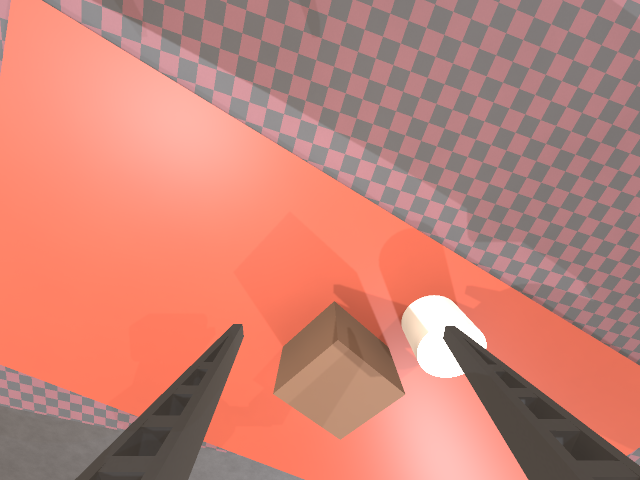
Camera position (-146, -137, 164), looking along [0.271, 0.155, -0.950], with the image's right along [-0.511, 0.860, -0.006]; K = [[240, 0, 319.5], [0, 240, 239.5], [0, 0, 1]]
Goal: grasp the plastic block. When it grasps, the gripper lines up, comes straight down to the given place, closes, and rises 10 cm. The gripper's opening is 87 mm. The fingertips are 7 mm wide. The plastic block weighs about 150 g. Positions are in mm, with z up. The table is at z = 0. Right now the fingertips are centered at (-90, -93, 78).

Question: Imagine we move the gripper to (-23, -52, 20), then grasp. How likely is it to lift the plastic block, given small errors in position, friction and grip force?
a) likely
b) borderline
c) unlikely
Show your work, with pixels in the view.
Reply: Open fingertips: (278, 365) and (392, 366)
Their height above the table: 20 mm
Way in: a finger hits the plastic block at (405, 393).
Answer: c

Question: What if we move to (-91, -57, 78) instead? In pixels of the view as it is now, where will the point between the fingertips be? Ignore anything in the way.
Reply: (411, 365)

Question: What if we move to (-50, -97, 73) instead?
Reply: (292, 379)
